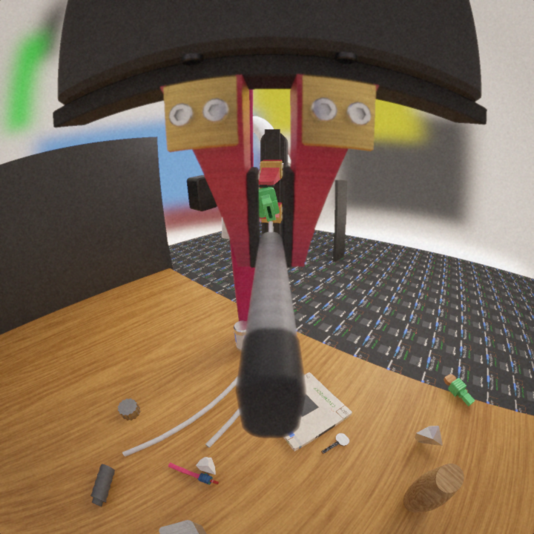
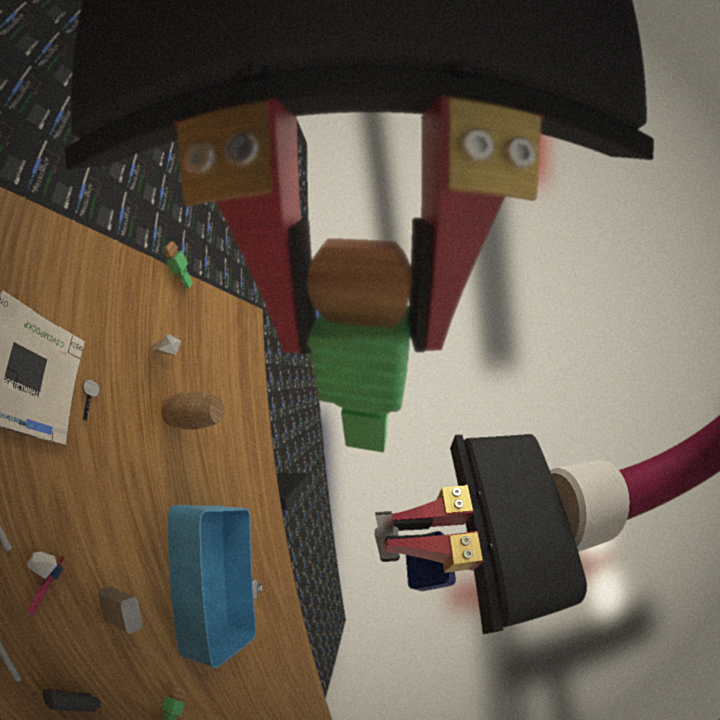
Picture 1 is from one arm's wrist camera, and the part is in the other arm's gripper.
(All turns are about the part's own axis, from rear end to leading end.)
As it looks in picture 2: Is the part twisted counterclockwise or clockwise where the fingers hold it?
Clockwise
